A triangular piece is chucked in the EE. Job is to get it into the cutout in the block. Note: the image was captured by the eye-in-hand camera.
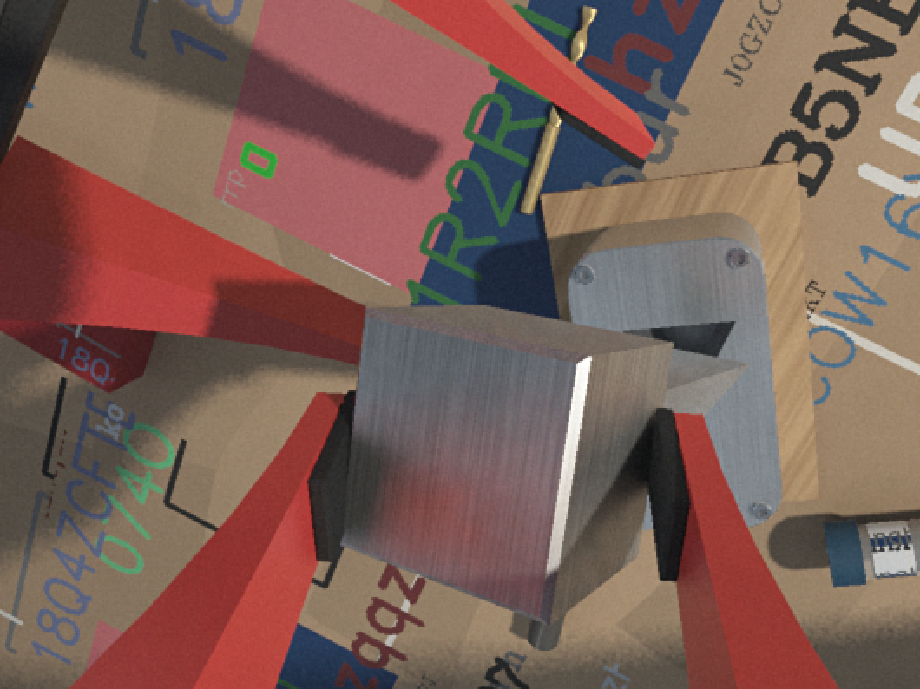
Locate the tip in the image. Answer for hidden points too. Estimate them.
x=693, y=382
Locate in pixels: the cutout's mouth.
x=681, y=356
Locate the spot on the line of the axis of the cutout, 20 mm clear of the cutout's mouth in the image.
x=676, y=385
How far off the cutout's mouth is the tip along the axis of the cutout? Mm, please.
26 mm
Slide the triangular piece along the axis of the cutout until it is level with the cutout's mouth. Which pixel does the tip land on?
x=698, y=345
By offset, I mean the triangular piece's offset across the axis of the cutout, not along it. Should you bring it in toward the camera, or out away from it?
Out away from it
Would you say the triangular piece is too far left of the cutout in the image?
No
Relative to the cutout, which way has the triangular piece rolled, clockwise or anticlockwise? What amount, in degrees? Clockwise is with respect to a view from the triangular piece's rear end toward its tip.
clockwise, 13.0 degrees
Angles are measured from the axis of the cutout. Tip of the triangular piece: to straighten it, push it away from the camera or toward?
Toward
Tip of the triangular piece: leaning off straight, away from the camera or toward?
Away
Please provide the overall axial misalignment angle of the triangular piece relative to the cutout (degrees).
21.1 degrees
